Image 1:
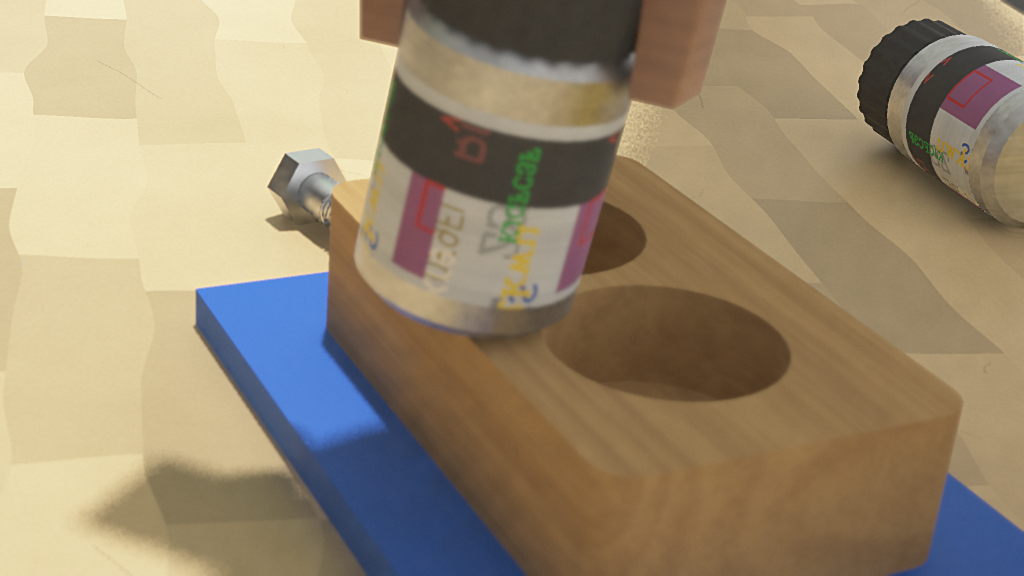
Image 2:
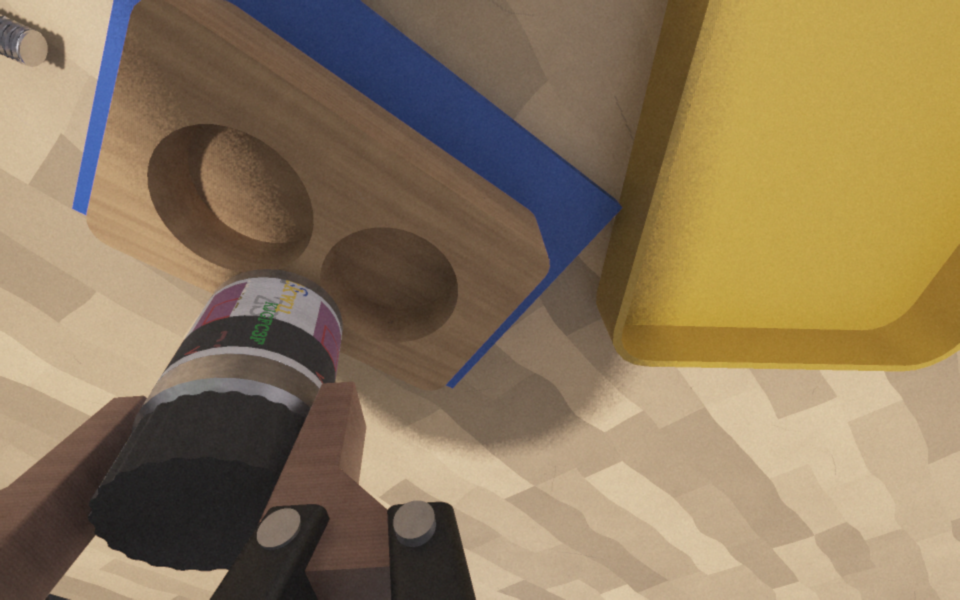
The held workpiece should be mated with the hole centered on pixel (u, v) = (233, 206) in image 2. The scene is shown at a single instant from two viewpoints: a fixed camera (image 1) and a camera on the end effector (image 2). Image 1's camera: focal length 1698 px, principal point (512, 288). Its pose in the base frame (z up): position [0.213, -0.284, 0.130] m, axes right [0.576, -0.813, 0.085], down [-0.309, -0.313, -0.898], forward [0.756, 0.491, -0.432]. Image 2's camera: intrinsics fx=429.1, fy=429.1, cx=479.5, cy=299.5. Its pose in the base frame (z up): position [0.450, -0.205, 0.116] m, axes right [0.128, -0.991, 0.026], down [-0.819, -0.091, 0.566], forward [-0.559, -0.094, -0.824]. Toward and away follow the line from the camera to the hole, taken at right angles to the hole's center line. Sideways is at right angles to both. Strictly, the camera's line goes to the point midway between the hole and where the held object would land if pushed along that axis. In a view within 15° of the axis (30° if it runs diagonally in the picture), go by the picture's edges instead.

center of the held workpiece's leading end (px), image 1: (461, 286)
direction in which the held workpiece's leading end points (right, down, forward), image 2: [-0.18, -0.54, 0.82]
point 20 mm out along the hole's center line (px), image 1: (549, 101)
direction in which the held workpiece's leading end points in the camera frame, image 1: [-0.23, 0.85, 0.47]
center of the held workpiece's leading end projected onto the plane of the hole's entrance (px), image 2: (282, 313)
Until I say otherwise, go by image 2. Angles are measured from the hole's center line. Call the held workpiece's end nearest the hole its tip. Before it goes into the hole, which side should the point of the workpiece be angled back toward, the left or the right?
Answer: It should be angled back toward the right.
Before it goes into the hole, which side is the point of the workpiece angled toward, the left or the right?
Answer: It's angled toward the left.
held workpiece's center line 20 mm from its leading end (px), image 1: (495, 153)
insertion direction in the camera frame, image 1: [-0.08, 0.90, 0.43]
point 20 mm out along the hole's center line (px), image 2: (181, 251)
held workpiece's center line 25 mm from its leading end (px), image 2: (252, 392)
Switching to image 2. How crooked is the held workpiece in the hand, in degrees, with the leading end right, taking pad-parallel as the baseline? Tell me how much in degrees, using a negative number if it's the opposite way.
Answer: -9
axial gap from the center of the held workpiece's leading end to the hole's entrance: 2.2 mm
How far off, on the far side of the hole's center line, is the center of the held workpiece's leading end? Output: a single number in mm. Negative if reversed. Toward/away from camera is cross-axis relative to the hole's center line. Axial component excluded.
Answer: 18.0
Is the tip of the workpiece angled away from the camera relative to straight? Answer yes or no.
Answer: yes
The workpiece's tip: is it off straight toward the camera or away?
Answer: Away, by 7°.
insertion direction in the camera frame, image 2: [-0.03, -0.57, 0.82]
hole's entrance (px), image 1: (536, 228)
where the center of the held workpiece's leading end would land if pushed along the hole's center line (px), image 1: (460, 300)
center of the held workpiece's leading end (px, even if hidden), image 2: (279, 319)
